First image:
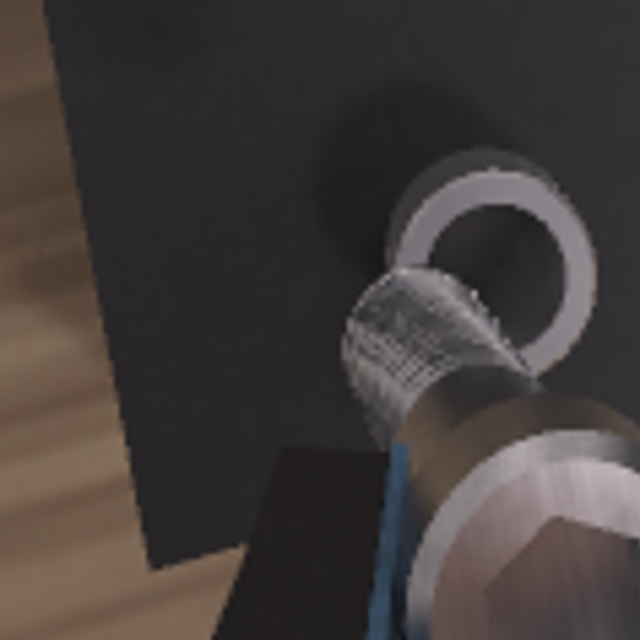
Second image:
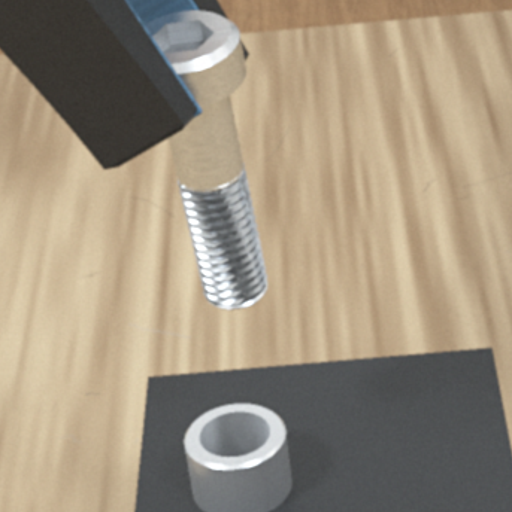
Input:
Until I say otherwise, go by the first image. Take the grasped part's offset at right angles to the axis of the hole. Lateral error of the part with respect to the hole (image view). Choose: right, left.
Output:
Left
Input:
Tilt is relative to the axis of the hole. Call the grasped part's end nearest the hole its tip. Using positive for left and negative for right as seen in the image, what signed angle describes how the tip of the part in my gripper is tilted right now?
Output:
6°
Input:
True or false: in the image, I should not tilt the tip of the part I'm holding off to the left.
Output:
True
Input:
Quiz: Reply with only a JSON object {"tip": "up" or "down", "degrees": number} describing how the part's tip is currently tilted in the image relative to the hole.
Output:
{"tip": "up", "degrees": 2}
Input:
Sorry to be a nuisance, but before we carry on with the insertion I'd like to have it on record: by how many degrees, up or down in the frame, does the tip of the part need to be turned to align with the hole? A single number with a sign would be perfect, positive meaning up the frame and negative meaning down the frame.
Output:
-2°
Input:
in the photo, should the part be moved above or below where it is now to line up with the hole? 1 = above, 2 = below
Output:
2
